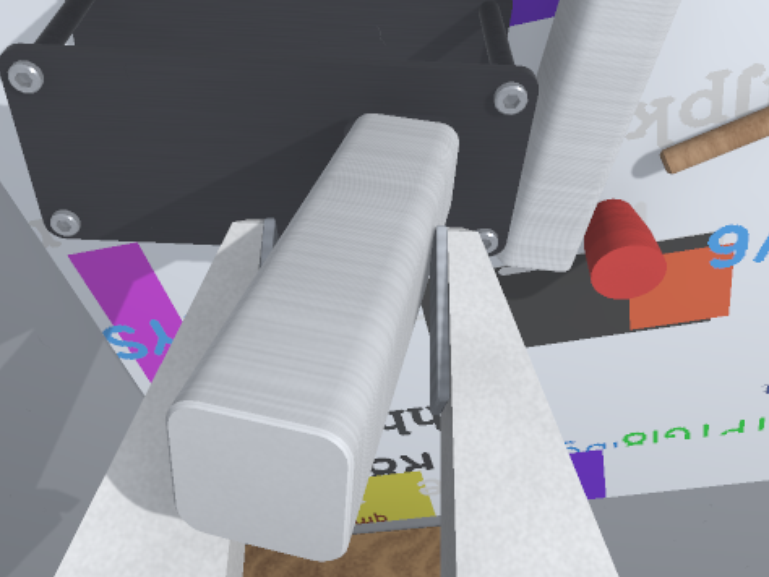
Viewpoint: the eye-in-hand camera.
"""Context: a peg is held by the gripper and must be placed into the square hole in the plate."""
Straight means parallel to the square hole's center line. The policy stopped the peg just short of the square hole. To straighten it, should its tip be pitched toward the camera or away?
Its tip should be pitched toward the camera.
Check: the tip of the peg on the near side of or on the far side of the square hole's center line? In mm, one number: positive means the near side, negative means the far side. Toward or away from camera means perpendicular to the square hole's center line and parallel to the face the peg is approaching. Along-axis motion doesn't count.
4
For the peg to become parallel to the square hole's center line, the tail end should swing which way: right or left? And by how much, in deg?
12° right
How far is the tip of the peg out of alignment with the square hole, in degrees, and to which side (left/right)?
12 degrees, right
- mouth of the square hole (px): (399, 162)
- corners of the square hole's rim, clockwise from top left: (344, 111), (462, 116), (448, 209), (341, 204)
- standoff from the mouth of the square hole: 7 mm
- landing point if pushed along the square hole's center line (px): (402, 147)
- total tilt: 16°
